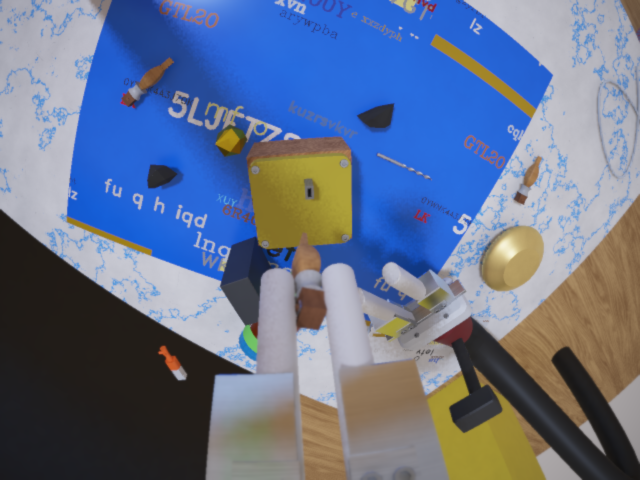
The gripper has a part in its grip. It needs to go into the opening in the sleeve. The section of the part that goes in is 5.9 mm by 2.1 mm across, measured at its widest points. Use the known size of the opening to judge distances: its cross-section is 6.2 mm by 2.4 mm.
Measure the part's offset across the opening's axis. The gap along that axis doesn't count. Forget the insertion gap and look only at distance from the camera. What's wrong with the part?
Too close to the camera.
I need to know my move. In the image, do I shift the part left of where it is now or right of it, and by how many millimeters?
Right of it, 6.3 mm
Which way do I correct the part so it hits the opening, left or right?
right
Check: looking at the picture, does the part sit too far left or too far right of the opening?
Too far left
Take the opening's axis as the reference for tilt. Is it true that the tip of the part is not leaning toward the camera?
No
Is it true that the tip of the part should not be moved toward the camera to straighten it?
Yes
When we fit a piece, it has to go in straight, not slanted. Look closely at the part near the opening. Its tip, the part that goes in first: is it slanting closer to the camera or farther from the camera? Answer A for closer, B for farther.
A
